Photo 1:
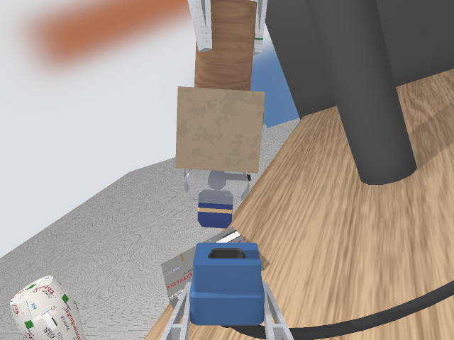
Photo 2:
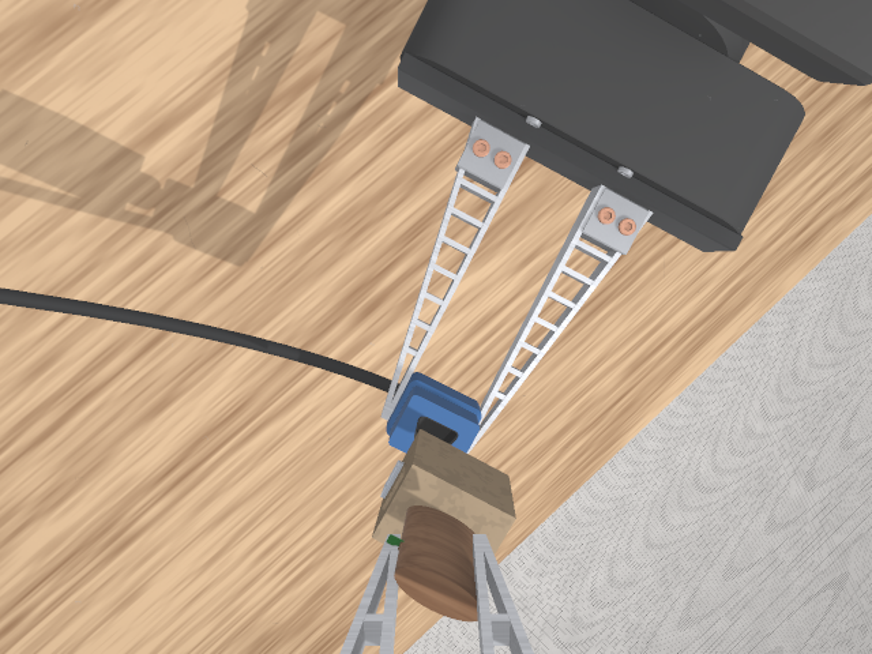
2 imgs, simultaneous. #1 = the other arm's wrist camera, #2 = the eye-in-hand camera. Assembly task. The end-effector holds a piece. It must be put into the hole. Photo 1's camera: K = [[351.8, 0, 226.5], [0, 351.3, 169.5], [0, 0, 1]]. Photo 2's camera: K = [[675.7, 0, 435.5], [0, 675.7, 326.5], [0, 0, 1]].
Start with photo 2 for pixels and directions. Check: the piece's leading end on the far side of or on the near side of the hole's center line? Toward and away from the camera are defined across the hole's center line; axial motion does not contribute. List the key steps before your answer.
Photo 2: tip at [448, 454], hole at [434, 435]
Photo 1: tip at [214, 225], hole at [227, 253]
Let g be the gap along the axis, d the offset away from photo 2's camera, and s the offset to the right in photo 2
s ≈ 4.1 mm
In photo 2 it looks 5.8 mm out along the axis: 0.35 g + 0.94 d - 0.03 s = 5.8
In photo 1 it looks 10.2 mm out along the axis: 0.9 g + 0.38 d - 0.22 s = 10.2
Solving: g = 11.5 mm, d = 2.0 mm
=> Far side

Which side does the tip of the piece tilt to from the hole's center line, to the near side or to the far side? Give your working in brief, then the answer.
Tip at [448, 454]
50 mm back along its center line: [443, 529]
If it were straight, that would be at [454, 535]
The difference has a component of 6.1 px to the near side
At about 3.96 px/mm, that's 6.1 / 3.96 = 1.5 mm
Its tail end leans asin(1.5 / 50) = 2° that way, so its tip points to the far side
=> Far side

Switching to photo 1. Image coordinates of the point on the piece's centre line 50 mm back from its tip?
[222, 86]

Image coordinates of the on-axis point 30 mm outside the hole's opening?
[227, 176]

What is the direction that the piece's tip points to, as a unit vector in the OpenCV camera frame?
[-0.06, 0.97, 0.22]

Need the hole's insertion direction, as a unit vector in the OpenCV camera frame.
[0.00, 0.98, 0.22]

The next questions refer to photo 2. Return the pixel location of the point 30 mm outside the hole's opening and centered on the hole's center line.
[435, 473]

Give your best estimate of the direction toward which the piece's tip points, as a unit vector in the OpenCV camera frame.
[0.04, -0.17, 0.99]

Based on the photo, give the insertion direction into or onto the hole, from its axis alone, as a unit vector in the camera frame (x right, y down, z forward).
[-0.01, -0.19, 0.98]

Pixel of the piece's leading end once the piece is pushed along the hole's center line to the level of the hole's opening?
[447, 440]

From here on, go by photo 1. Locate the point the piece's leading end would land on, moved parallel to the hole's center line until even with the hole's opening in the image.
[214, 253]

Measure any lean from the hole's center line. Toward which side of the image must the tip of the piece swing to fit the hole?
Right

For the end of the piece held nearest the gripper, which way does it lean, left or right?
right
